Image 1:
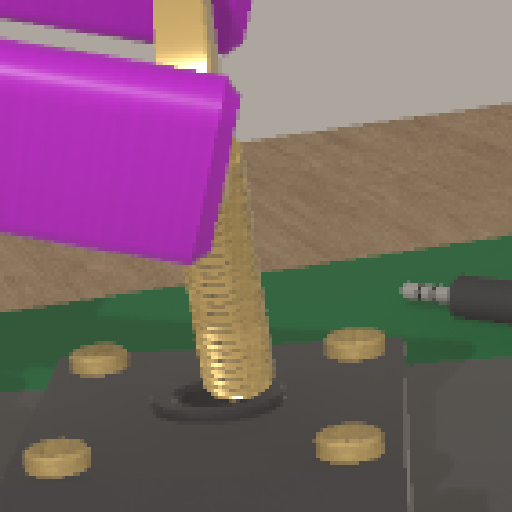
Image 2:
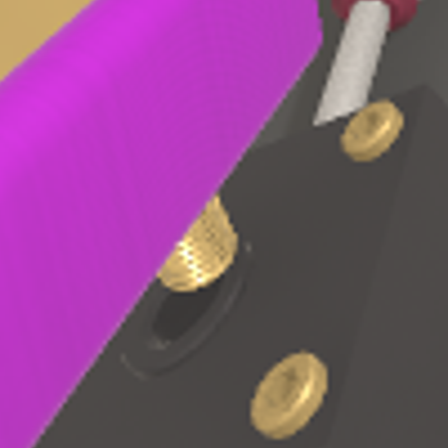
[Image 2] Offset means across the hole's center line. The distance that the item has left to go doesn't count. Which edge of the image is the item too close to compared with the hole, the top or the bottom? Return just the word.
top

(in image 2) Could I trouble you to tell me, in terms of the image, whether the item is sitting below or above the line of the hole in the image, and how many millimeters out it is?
Above, 4 mm

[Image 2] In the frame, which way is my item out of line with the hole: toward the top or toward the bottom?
top

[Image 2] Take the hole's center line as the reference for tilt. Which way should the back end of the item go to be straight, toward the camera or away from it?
Away from the camera, by 20°.

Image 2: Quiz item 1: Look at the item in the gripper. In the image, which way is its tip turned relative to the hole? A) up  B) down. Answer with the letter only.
B

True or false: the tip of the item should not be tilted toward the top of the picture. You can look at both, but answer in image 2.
False

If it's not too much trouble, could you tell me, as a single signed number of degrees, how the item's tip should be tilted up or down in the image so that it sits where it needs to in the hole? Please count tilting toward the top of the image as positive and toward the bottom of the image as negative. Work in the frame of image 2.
+13°
